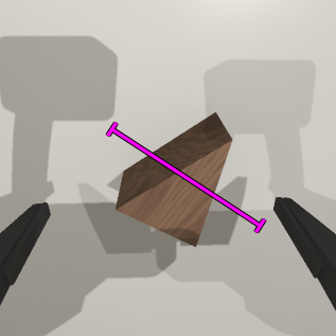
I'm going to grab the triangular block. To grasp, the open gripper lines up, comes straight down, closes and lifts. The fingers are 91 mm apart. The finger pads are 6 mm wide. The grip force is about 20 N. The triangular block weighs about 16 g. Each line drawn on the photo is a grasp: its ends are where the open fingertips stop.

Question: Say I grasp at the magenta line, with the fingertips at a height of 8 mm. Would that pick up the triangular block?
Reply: Yes.
